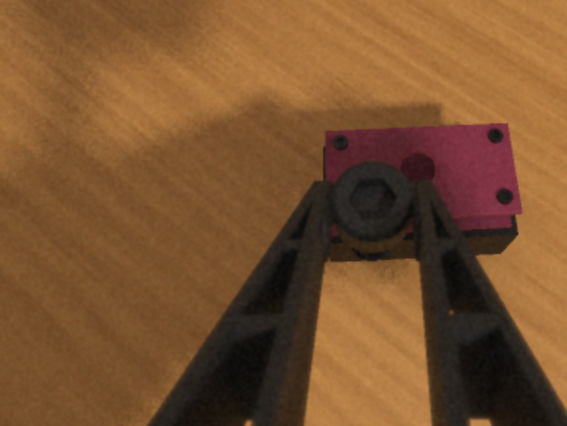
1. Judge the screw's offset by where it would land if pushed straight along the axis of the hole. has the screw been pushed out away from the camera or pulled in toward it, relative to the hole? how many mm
pulled in toward the camera, 34.1 mm
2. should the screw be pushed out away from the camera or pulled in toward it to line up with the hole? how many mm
pushed out away from the camera, 34.1 mm
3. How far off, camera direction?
34.1 mm too close to the camera.
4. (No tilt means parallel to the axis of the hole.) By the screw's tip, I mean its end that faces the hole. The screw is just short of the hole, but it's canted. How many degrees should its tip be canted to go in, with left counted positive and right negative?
-2°
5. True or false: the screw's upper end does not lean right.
false
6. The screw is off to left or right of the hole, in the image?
Left
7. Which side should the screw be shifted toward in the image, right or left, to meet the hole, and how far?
Right, 12.7 mm
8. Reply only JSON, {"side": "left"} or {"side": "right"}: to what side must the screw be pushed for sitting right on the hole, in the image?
{"side": "right"}
